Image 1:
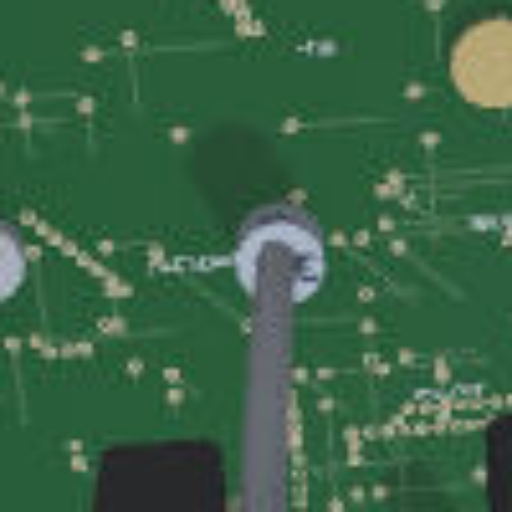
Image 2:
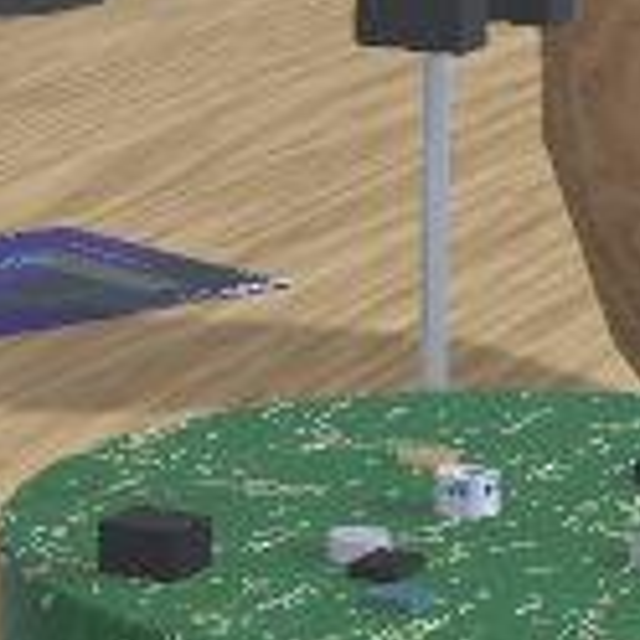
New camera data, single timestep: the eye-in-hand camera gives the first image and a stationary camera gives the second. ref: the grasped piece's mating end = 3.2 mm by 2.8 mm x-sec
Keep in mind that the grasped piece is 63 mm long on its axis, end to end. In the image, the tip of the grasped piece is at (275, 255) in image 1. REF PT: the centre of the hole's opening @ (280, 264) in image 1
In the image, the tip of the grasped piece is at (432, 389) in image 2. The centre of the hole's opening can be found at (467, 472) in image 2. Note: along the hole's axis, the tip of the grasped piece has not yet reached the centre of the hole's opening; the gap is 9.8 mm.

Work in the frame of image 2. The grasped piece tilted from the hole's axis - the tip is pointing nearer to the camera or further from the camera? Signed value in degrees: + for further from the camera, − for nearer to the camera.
1

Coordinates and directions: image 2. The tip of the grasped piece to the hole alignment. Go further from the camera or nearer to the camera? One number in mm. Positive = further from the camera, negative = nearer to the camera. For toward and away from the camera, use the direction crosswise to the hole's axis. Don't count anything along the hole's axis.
-2.1

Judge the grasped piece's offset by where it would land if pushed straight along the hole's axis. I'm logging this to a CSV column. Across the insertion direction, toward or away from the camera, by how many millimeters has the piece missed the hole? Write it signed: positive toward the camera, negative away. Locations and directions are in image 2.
-2.1

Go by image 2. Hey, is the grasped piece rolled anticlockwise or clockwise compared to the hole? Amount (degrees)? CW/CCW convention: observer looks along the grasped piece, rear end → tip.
Unclear from this view: probably between 9 deg clockwise and 26 deg anticlockwise. A closer look or another angle would help.

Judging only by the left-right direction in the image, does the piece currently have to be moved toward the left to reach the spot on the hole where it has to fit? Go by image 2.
No
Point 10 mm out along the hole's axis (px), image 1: (281, 311)
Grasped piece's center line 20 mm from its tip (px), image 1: (270, 360)
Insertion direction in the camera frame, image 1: [-0.04, -0.53, 0.84]
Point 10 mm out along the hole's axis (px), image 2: (469, 393)
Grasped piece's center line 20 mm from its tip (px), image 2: (434, 231)
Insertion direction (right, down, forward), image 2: [-0.06, 0.96, 0.27]
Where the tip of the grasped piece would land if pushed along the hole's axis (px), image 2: (430, 466)
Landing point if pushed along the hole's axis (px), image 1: (275, 211)
